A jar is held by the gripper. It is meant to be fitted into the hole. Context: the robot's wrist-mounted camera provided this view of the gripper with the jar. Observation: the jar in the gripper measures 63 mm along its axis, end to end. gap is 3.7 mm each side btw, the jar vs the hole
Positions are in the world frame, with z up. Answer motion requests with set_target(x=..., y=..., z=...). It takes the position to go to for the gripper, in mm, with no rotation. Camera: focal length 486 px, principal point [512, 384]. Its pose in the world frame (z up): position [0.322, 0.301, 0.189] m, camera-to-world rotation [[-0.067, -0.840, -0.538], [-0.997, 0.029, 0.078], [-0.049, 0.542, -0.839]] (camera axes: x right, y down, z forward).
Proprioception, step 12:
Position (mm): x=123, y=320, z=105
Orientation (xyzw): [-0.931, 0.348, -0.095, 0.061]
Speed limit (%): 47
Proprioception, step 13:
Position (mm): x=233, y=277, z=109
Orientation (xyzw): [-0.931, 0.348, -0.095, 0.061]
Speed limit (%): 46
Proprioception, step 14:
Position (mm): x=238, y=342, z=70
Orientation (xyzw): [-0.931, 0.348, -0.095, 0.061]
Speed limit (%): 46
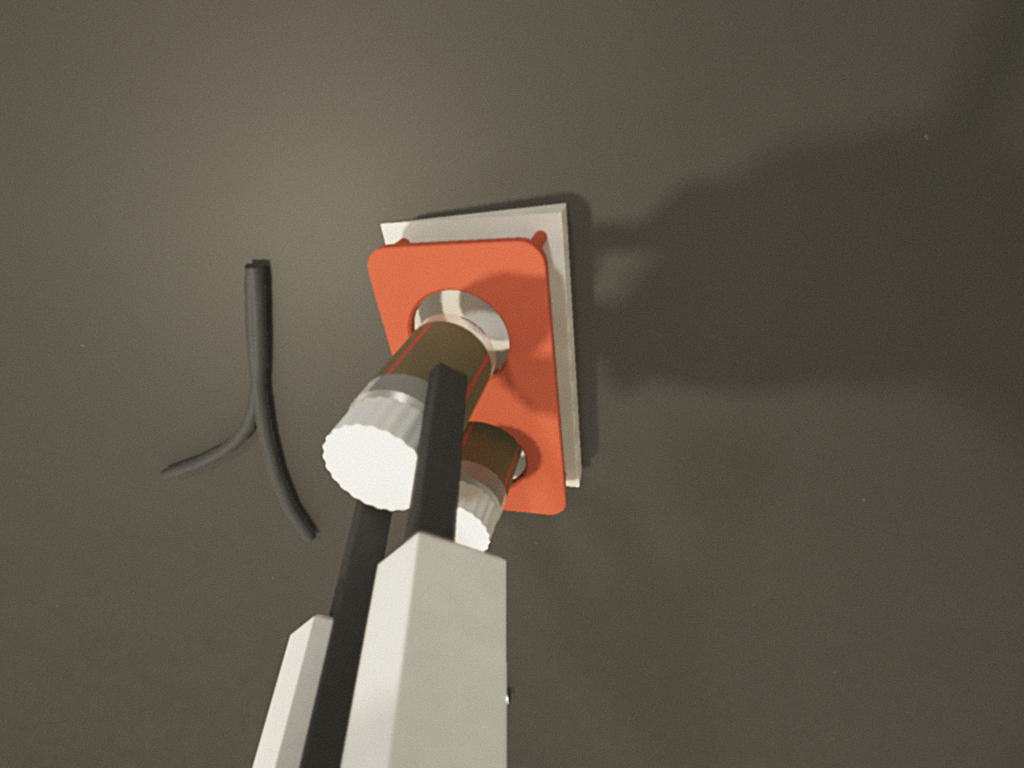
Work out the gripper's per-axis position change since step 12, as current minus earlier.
x=115, y=22, z=-35
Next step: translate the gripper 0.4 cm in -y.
set_target(x=238, y=338, z=70)
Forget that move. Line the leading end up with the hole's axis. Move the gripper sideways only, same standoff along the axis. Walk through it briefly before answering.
Now at x=238, y=342, z=70
Move by x=1, y=1, z=0
x: 238 + 1 = 239
y: 342 + 1 = 343
z: 70 + 0 = 70
So: set_target(x=239, y=343, z=70)
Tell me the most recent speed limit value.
46%
